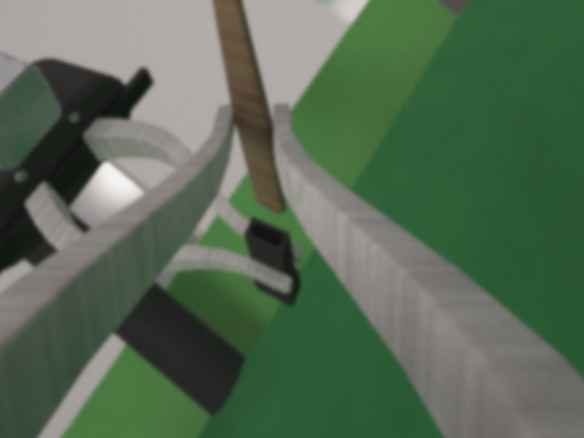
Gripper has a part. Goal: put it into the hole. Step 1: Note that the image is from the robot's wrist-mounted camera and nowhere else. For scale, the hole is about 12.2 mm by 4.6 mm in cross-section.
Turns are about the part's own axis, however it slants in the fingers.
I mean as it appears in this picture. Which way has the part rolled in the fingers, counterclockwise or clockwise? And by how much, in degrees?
Clockwise, 28°

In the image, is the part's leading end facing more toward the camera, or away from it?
Away
